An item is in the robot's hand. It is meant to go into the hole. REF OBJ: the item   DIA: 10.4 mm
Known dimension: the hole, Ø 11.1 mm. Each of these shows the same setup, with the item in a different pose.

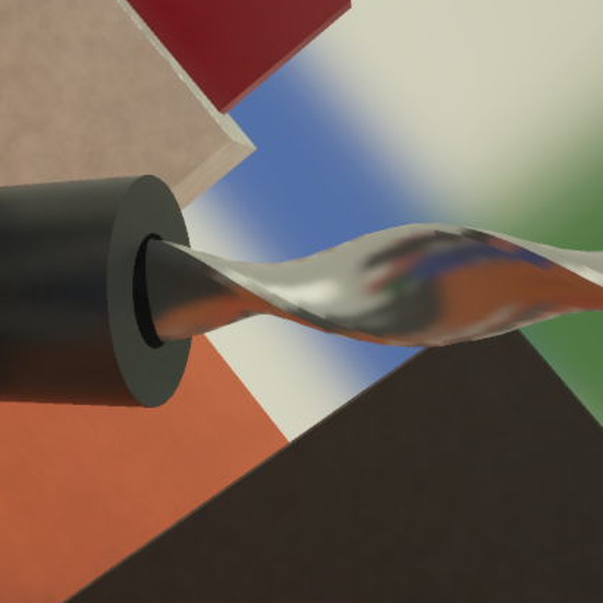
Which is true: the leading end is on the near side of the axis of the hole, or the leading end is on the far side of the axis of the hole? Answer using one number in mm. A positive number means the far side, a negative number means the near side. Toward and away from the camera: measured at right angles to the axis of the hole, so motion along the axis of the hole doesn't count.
0
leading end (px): (157, 291)
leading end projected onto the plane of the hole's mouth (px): (155, 291)

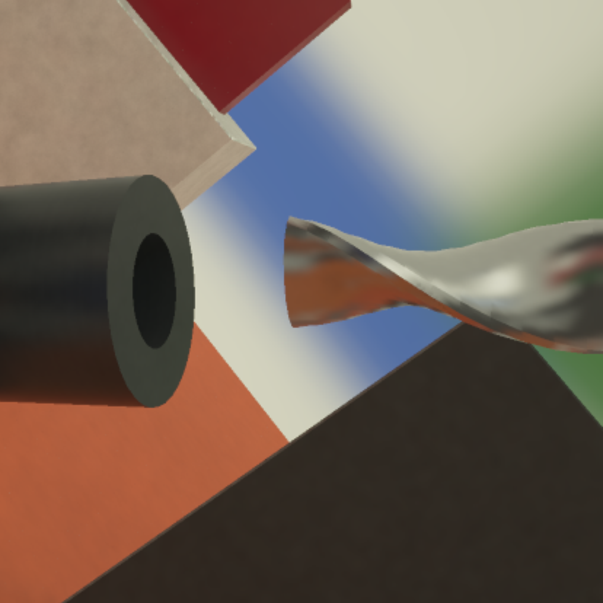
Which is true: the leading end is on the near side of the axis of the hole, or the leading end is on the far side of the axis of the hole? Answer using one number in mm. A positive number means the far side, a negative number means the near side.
-1
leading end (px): (292, 272)
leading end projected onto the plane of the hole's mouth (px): (152, 276)

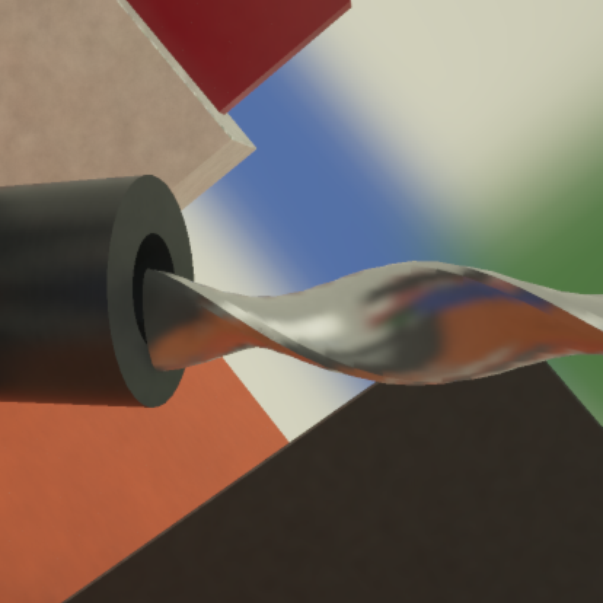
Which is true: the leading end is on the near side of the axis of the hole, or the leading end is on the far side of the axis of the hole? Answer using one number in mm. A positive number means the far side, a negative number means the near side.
-1
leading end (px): (153, 320)
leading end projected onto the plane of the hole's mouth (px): (151, 320)

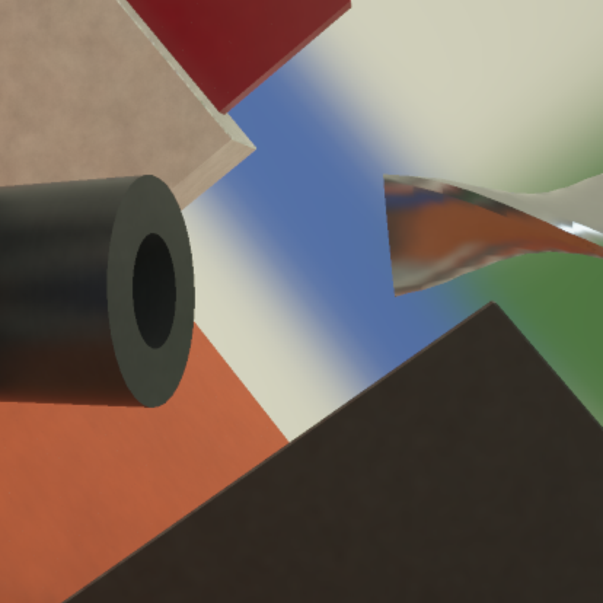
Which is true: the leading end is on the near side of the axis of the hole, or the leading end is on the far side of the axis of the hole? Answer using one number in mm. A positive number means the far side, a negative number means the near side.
-4
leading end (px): (389, 236)
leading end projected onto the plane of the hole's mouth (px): (136, 247)
